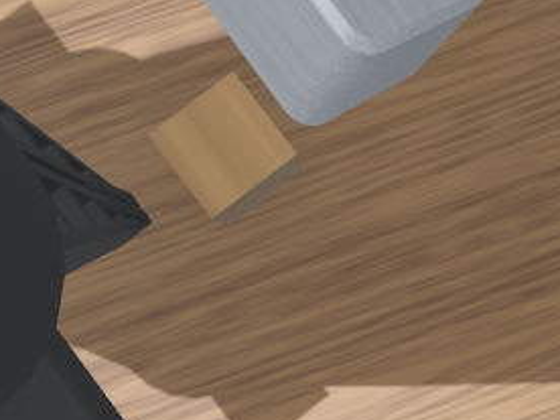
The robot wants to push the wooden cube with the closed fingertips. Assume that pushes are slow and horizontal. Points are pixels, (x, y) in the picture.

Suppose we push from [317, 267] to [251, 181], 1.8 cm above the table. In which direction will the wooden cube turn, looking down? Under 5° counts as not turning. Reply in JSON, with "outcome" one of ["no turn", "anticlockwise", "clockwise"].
{"outcome": "no turn"}
